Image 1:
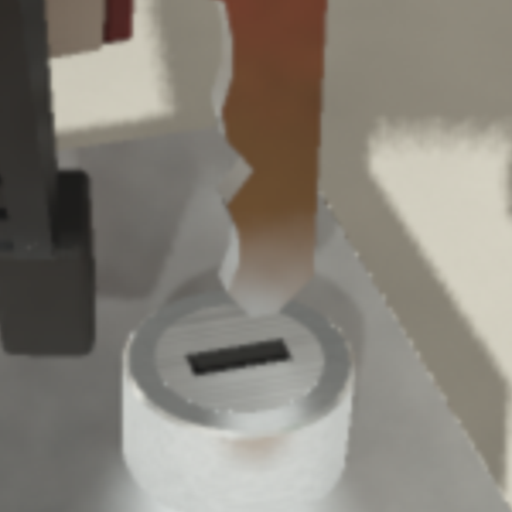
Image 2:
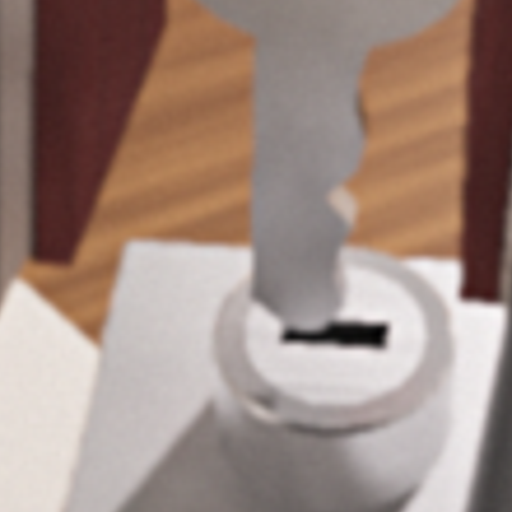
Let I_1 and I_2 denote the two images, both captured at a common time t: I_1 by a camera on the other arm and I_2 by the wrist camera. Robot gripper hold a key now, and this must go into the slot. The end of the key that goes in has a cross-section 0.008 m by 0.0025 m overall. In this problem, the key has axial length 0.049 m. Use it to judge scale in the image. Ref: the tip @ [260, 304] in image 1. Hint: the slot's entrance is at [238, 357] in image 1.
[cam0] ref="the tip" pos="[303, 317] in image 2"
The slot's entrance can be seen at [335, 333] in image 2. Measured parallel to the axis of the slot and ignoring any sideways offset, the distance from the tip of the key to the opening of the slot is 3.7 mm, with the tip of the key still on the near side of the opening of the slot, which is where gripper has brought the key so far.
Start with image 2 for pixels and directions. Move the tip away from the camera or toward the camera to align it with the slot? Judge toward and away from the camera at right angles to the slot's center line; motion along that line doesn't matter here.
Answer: away
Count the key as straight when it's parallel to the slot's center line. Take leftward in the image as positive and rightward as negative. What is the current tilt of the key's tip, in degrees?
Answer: 2°
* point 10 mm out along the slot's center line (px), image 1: [243, 259]
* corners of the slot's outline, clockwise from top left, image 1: [184, 354], [282, 338], [293, 360], [194, 377]
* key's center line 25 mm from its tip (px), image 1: [267, 33]
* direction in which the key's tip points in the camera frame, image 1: [0.07, 0.73, 0.68]
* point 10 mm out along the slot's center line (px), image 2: [336, 244]
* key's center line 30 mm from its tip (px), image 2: [317, 15]
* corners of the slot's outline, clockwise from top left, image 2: [283, 314], [391, 322], [388, 351], [279, 344]
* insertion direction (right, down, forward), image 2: [-0.04, 0.76, 0.64]
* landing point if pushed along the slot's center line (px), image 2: [303, 349]
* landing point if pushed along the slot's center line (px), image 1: [258, 339]
